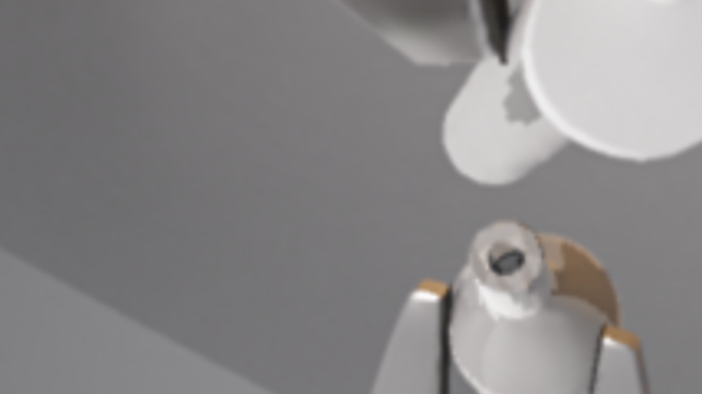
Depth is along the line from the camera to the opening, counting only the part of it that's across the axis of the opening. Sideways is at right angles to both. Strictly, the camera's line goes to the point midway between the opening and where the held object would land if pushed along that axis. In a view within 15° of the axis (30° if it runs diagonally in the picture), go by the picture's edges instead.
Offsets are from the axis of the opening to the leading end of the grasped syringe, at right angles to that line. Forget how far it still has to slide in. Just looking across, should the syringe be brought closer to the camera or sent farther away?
closer
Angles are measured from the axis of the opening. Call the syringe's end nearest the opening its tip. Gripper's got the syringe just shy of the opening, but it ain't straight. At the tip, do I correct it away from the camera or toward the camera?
Toward
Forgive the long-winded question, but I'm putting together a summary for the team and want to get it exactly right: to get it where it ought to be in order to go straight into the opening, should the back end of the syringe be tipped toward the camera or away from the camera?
Away
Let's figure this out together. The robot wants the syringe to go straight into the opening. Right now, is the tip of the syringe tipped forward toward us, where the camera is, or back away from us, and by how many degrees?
Back away from us, 18.6 degrees.
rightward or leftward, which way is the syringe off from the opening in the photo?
rightward
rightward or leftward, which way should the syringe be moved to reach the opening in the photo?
leftward
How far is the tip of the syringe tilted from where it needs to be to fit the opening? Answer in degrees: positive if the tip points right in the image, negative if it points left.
-10.5°
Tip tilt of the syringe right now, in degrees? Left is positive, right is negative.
+10.5°
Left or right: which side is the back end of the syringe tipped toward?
Right
